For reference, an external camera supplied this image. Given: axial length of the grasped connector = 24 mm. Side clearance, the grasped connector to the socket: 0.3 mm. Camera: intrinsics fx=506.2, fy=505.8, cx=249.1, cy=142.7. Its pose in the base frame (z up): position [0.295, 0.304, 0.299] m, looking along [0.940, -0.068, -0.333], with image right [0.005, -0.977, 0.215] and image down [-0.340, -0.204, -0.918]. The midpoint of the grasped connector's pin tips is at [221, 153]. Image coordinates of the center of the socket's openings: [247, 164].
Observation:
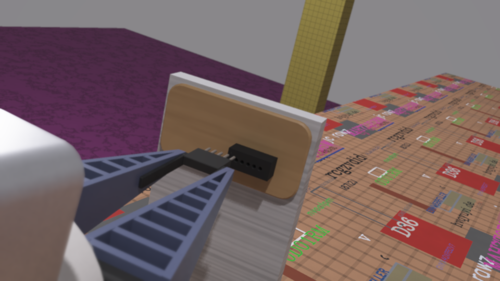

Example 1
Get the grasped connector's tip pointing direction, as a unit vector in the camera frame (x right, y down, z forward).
[0.37, -0.24, 0.90]

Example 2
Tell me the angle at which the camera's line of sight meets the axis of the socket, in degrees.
28°

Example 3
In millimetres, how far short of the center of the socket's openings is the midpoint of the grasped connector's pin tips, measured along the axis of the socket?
11.5 mm

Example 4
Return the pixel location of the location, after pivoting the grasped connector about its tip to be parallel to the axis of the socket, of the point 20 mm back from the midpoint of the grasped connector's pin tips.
[204, 163]

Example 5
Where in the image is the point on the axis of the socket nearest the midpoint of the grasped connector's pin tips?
[239, 170]

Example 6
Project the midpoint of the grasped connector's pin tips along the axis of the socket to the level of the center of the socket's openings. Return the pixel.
[230, 147]

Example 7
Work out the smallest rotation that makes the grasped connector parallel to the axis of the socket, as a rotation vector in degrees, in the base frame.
[0, 0, 0]

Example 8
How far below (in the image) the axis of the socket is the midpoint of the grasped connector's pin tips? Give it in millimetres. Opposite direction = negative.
-8.3

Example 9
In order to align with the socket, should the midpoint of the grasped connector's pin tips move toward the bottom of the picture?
Yes

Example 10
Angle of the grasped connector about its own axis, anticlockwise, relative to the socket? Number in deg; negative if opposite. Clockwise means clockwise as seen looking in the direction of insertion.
0

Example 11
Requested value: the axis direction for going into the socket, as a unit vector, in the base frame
[0.93, -0.37, 0.00]

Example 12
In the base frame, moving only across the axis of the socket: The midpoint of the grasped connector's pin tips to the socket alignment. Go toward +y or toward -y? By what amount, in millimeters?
-y, 10.5 mm

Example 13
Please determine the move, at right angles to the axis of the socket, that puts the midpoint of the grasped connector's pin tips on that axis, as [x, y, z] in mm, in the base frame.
[-4.2, -10.5, -5.9]
